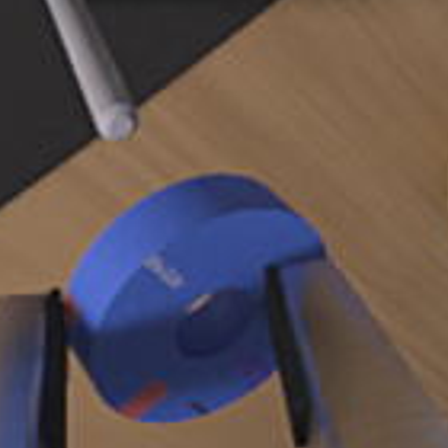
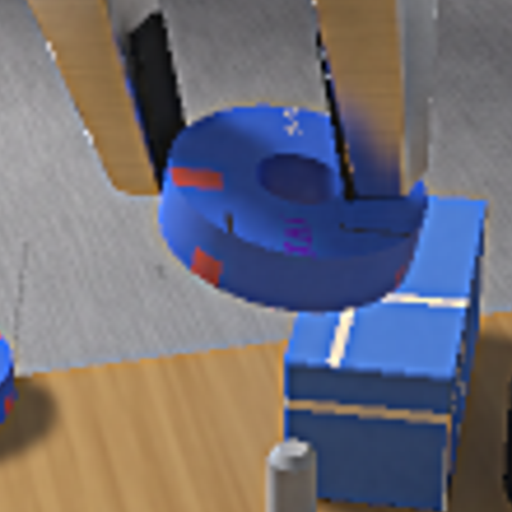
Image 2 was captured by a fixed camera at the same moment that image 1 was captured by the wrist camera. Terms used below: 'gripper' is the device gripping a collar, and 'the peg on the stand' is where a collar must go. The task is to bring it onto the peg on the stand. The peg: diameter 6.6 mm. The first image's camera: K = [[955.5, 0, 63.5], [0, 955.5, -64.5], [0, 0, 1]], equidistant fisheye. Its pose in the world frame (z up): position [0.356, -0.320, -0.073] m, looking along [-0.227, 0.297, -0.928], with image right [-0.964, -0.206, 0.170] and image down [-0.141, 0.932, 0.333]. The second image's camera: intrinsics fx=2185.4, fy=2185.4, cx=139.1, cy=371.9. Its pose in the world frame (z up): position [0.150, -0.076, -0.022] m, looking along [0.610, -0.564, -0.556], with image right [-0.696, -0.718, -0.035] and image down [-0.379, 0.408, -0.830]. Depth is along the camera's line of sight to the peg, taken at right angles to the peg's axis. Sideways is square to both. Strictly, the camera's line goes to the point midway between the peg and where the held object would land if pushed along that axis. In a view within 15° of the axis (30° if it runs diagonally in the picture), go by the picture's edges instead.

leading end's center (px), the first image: x=183, y=283
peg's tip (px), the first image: x=120, y=127
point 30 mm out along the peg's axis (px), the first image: x=173, y=246
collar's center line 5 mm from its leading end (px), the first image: x=202, y=306
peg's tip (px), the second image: x=293, y=448
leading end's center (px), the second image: x=285, y=234
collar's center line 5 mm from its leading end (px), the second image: x=293, y=201
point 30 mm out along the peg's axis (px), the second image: x=294, y=256
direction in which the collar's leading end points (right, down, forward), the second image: [-0.15, 0.76, 0.63]
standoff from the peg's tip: 34.5 mm
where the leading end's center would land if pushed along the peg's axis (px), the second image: x=284, y=458
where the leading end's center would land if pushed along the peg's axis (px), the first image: x=121, y=140

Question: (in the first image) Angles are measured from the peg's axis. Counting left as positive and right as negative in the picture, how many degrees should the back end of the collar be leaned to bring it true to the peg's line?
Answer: 12°

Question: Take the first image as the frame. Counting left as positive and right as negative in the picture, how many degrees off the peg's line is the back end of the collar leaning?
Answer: -12°

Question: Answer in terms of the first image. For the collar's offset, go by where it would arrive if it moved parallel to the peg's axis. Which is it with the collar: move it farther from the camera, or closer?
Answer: Move it closer to the camera, 2.4 mm.

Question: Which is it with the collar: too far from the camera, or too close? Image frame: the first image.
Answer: Too far from the camera, 2.4 mm.
